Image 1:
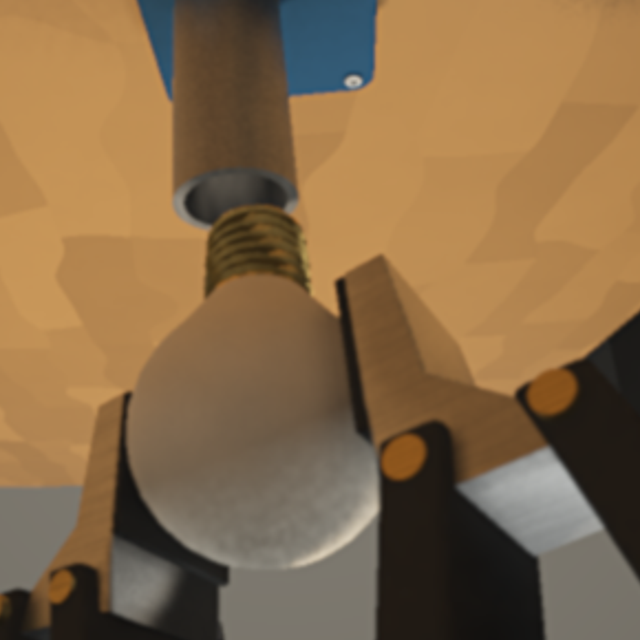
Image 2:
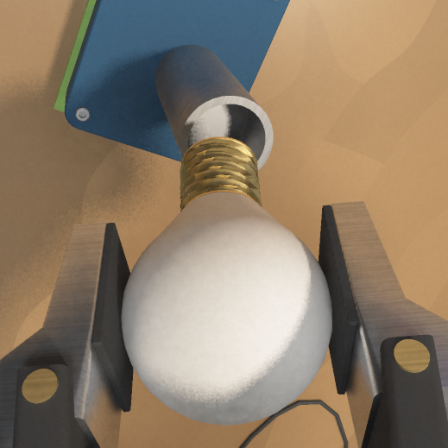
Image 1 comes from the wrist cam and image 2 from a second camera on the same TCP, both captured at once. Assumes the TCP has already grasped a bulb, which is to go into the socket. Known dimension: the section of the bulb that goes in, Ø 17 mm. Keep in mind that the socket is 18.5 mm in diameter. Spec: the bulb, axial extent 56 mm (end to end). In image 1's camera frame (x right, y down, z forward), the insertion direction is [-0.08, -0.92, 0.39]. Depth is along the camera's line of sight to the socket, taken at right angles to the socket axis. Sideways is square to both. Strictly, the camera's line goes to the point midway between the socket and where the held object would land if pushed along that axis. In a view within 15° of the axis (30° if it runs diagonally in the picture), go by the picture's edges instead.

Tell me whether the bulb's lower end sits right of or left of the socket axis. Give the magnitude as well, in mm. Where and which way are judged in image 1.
Right, 3.0 mm
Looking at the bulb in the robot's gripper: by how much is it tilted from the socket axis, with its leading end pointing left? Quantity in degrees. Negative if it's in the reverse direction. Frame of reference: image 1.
-1
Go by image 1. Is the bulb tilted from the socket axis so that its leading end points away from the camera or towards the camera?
Away
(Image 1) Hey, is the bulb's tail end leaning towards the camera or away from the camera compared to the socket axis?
Towards
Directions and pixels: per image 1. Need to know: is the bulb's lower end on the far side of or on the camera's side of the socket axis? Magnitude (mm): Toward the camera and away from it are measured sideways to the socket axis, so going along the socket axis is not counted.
Camera's side, 2.9 mm
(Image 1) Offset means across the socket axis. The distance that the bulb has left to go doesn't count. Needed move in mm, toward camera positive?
-2.9 mm
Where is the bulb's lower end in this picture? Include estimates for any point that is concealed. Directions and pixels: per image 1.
(255, 241)
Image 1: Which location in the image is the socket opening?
(235, 202)
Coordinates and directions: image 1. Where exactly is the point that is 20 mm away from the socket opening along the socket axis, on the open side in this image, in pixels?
(241, 306)
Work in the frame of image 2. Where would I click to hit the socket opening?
(227, 142)
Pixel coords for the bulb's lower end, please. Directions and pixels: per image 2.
(218, 164)
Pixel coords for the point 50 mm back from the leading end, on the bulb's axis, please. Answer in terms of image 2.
(230, 376)
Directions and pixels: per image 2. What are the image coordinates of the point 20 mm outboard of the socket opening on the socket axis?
(248, 177)
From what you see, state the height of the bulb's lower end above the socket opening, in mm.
9.6 mm
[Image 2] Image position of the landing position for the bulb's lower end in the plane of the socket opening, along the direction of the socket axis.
(210, 147)
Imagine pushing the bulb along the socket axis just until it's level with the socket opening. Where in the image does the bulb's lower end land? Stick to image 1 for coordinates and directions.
(252, 192)
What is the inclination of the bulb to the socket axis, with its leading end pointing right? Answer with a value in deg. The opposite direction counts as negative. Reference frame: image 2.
16
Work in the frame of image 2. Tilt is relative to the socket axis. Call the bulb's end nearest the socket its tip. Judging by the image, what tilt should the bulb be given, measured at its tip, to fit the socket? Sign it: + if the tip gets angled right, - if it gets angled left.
-16°
